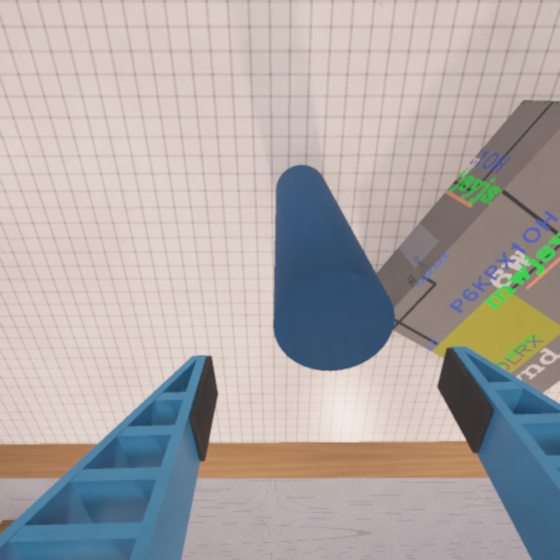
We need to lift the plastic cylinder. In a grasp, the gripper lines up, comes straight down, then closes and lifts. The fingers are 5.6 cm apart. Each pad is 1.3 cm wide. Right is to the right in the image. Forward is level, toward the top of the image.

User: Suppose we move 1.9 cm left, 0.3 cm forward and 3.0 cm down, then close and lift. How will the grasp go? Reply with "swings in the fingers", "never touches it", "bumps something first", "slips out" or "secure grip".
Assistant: bumps something first

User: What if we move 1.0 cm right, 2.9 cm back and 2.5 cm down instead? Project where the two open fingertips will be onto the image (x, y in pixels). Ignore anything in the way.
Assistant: (261, 386) and (420, 380)

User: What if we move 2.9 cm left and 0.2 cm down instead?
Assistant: (101, 370) and (322, 362)

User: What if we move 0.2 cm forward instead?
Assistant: (214, 367) and (443, 360)
